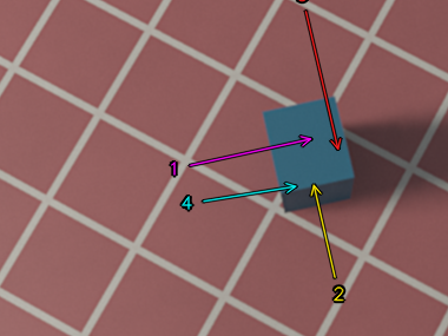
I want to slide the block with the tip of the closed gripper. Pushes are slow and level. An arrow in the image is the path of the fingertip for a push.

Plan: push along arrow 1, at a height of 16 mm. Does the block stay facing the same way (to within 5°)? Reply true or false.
false
